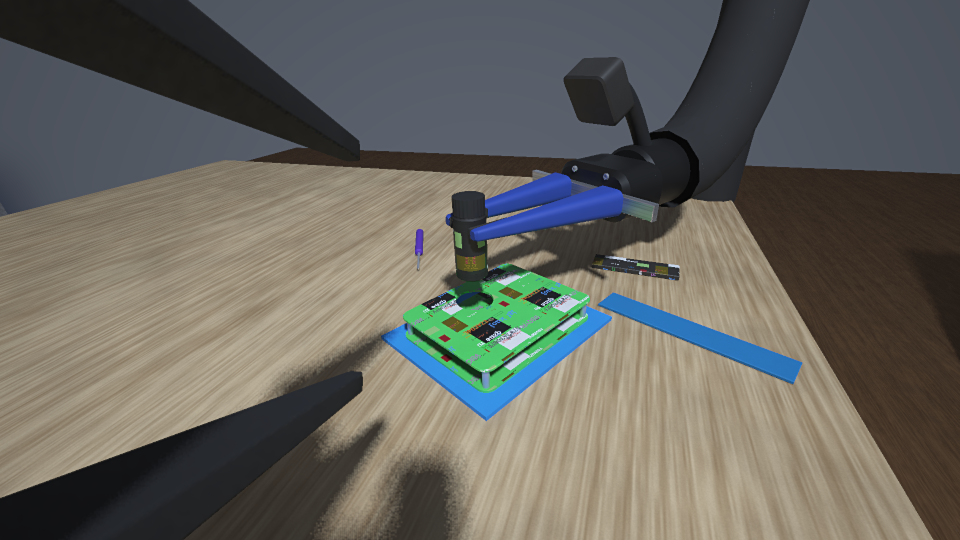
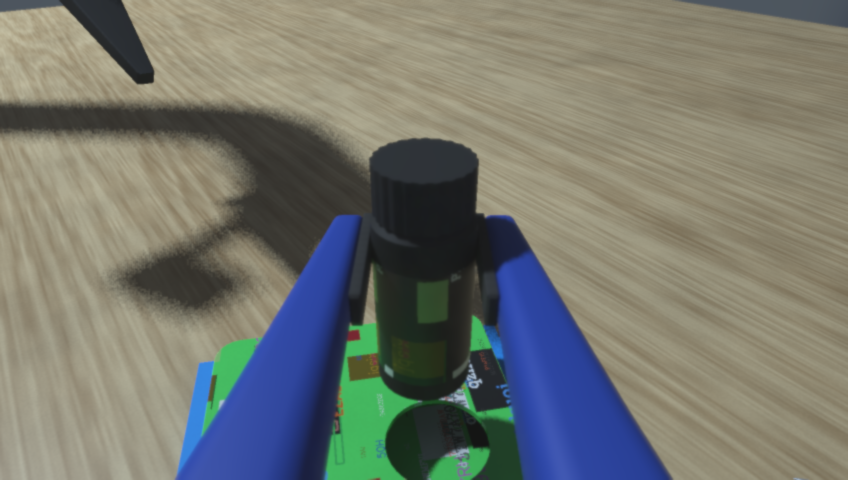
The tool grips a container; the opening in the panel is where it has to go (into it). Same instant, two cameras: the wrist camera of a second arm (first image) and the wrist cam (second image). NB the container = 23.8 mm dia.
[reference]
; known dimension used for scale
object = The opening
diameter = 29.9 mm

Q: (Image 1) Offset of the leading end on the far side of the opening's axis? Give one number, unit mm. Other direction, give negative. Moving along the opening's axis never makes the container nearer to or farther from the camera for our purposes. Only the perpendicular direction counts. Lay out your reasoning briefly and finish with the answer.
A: Image 1: leading end at [472, 275], opening at [474, 299]
Image 2: leading end at [424, 371], opening at [437, 440]
Let g be the gap along the axis, d the offset away from image 1's camera, and s the offset to the right in image 1
s ≈ -0.9 mm
In image 1 it looks 17.9 mm out along the axis: 0.85 g + 0.53 d = 17.9
In image 2 it looks -3.9 mm across the axis (right is positive): 0.88 d - 0.48 s = -3.9
Solving: g = 24.1 mm, d = -4.9 mm
So: -4.9
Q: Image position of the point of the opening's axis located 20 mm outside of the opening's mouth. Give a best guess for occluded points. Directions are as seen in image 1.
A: [473, 277]
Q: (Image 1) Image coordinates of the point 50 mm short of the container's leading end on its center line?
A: [468, 211]
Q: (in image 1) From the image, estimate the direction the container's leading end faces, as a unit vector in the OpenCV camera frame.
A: [0.03, 0.88, 0.48]
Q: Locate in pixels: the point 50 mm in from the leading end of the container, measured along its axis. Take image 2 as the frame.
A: [424, 206]
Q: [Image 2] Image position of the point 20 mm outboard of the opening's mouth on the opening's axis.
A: [438, 391]
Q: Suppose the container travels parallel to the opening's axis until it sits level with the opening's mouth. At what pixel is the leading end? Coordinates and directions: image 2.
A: [424, 430]
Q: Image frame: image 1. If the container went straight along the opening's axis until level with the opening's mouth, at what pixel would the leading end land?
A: [473, 303]
